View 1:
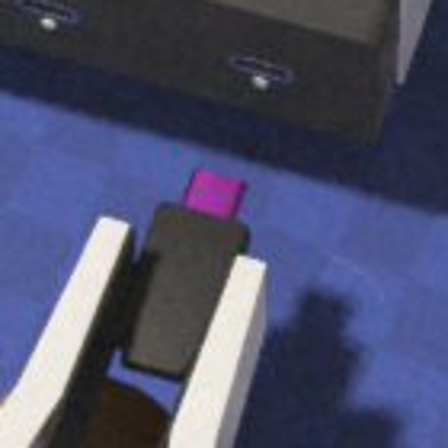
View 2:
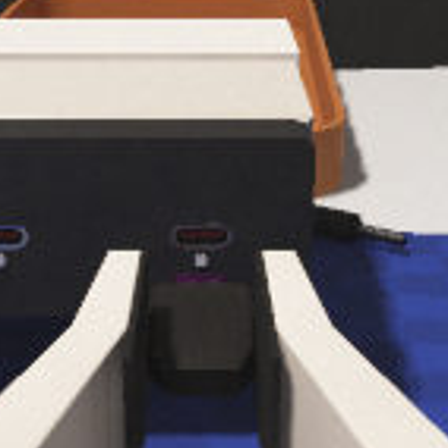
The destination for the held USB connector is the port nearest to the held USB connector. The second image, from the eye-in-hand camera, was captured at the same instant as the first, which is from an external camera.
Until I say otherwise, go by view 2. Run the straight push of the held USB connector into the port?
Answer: Yes. It's lined up and straight, so push it straight in.
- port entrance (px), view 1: (260, 68)
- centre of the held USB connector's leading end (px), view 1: (220, 177)
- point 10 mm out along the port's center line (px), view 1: (239, 126)
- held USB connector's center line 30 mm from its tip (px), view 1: (154, 361)
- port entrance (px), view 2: (201, 236)
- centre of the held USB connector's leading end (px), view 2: (200, 281)
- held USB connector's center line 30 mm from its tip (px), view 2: (202, 377)
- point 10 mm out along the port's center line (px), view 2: (201, 259)
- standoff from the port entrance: 18.5 mm
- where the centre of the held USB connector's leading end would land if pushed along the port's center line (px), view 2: (200, 236)
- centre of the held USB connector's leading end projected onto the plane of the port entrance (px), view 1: (260, 68)
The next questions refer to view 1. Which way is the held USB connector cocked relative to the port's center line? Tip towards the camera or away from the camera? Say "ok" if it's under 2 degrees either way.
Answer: ok
